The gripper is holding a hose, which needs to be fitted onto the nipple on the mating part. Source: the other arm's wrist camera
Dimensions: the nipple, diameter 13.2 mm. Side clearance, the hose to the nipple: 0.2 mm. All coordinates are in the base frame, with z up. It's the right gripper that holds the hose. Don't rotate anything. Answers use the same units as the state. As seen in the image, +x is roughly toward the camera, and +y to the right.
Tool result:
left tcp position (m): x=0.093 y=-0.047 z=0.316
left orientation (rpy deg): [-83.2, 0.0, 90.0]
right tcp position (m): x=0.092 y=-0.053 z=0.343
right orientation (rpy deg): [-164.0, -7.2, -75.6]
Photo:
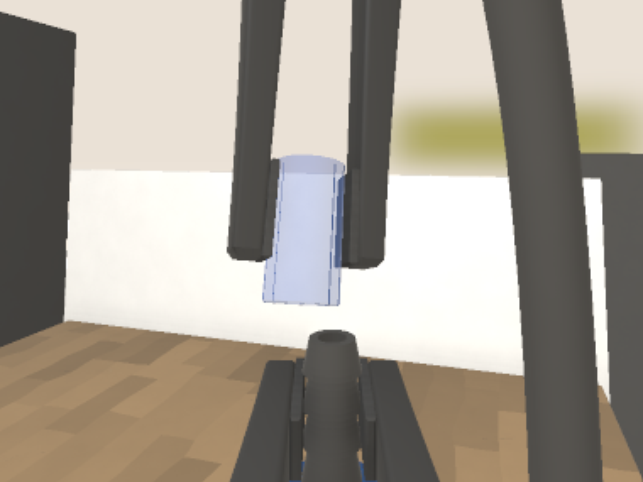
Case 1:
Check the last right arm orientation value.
[-164.0, -7.2, -75.6]
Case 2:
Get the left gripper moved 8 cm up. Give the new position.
x=0.093 y=-0.047 z=0.396
